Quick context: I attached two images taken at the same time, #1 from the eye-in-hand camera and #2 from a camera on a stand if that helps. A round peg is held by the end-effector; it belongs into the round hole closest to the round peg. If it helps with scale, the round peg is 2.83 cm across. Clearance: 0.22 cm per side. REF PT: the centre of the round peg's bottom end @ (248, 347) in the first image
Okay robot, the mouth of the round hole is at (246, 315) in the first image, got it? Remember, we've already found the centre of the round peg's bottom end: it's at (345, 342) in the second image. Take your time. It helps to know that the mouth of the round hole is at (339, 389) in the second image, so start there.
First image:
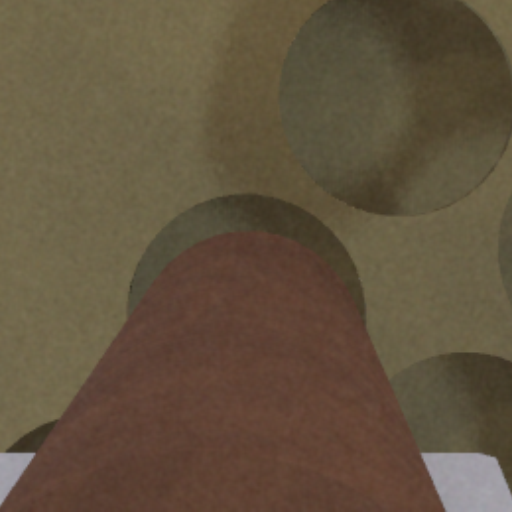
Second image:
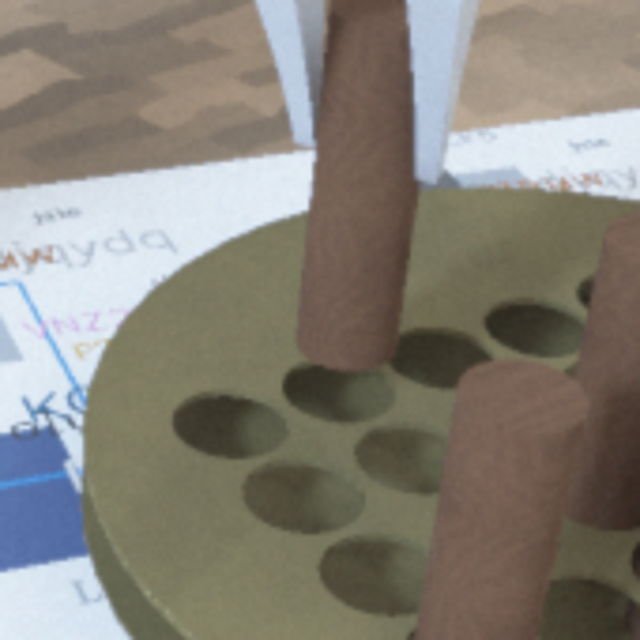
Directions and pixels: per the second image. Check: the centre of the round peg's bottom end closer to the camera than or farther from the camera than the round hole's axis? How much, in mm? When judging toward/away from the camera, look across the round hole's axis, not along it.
1.3 mm closer

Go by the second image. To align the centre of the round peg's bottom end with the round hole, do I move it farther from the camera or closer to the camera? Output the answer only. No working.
Farther

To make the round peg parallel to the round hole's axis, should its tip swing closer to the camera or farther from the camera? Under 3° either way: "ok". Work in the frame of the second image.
ok

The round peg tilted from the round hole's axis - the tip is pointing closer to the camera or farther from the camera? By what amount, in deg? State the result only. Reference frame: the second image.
0°
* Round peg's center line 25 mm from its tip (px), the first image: (244, 395)
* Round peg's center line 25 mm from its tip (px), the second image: (355, 264)
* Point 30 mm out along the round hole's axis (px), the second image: (350, 298)
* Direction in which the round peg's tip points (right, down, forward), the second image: [-0.06, 0.76, 0.65]
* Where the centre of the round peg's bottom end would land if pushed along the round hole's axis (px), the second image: (339, 392)
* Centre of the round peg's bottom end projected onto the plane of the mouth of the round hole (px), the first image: (250, 324)

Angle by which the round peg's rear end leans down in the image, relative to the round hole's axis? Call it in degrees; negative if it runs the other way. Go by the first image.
0
